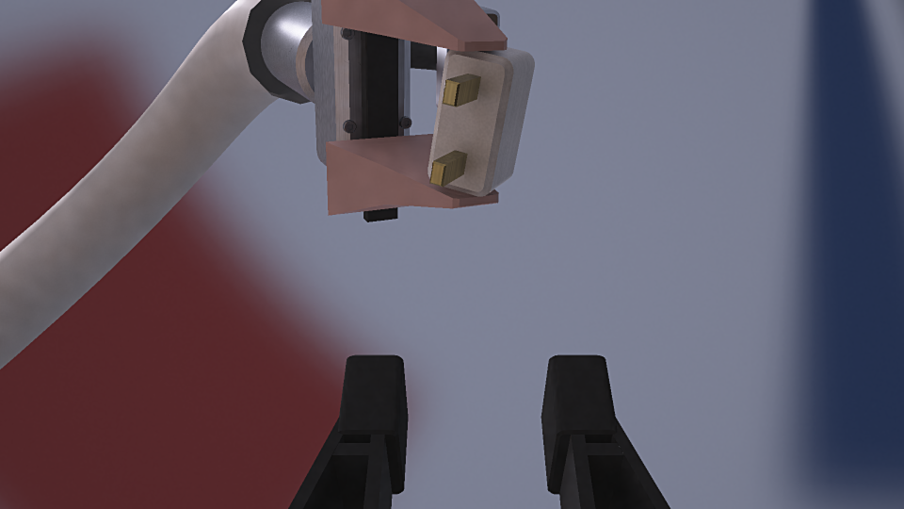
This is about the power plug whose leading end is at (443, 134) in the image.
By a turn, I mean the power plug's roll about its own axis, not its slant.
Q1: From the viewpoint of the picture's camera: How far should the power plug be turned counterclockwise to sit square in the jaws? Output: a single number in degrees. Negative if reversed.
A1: 8
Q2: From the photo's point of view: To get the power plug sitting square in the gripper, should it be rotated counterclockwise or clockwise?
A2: Counterclockwise
